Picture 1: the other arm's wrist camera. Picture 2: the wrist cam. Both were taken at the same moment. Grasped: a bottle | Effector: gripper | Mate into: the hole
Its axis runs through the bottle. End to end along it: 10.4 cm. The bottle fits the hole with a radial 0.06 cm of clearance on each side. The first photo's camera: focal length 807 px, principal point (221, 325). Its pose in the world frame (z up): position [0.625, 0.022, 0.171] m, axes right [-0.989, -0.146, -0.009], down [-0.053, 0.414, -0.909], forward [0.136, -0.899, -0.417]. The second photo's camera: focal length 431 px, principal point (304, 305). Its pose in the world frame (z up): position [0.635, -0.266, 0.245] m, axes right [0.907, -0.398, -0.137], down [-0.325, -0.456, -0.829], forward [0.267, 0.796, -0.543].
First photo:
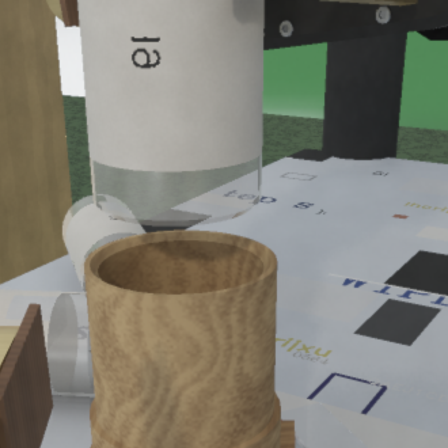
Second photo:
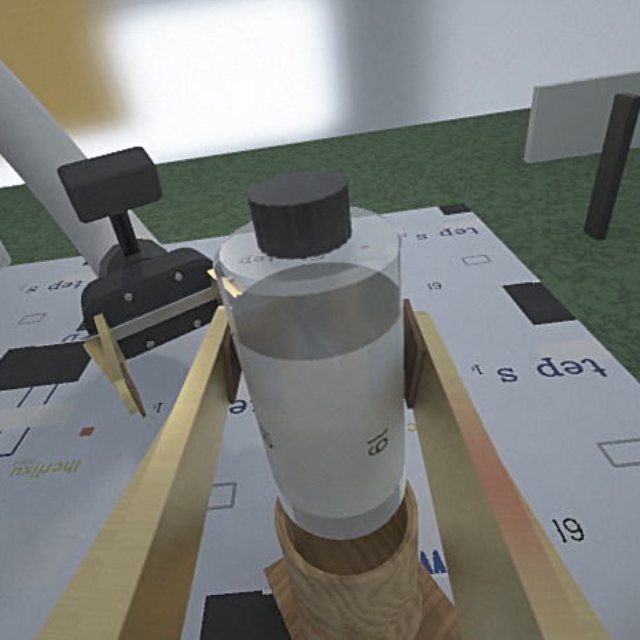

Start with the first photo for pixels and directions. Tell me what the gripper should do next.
It's lined up and straight, so slide it straight in.
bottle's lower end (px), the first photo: (177, 203)
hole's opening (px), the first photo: (180, 259)
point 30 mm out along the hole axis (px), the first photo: (177, 149)
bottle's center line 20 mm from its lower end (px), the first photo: (175, 126)
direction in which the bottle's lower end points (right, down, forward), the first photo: [0.01, 0.91, 0.42]
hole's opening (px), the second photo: (344, 507)
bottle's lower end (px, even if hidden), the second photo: (340, 479)
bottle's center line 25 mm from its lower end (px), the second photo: (333, 431)
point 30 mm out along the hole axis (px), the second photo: (336, 454)
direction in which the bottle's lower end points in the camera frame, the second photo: [0.14, 0.83, 0.54]
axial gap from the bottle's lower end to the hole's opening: 15.9 mm
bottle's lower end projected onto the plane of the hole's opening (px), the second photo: (344, 505)
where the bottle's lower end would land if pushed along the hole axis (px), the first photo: (179, 260)
